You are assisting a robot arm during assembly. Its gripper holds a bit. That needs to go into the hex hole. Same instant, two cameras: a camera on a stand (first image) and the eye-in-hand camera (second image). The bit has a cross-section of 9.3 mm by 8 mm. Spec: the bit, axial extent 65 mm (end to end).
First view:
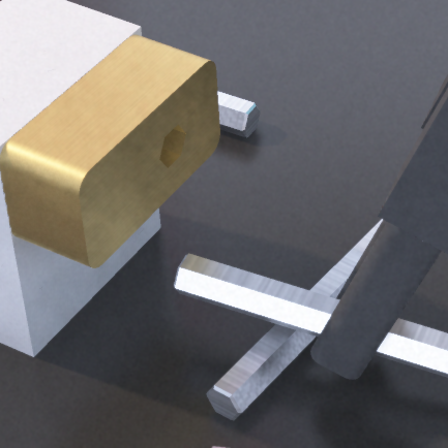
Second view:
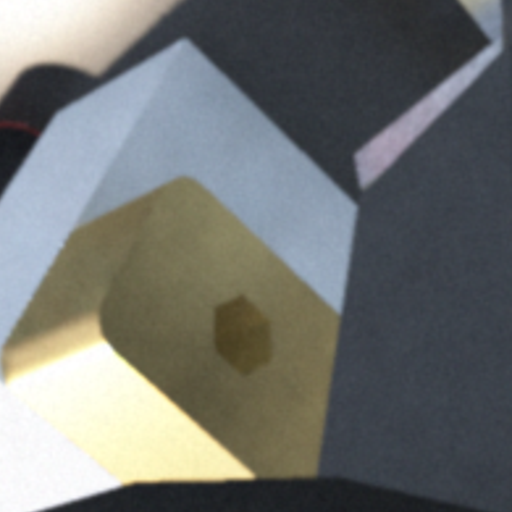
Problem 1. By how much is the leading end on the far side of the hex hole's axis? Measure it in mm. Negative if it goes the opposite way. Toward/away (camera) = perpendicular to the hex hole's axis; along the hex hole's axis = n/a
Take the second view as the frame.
27.6
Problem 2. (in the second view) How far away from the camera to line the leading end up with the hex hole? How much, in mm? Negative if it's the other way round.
-27.6
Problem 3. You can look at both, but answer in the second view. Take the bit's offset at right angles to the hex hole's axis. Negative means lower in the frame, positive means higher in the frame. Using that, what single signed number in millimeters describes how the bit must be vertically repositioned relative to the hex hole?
-10.8 mm
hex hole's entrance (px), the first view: (172, 146)
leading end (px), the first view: (181, 272)
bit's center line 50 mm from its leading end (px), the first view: (402, 341)
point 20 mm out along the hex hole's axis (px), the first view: (256, 177)
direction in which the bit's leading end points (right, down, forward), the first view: [-0.95, -0.28, 0.13]
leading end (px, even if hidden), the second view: (380, 178)
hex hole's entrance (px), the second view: (243, 334)
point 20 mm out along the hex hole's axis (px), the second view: (367, 288)
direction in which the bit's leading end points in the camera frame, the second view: [-0.58, 0.53, 0.61]
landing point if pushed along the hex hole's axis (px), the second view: (357, 188)
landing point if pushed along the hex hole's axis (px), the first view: (165, 266)
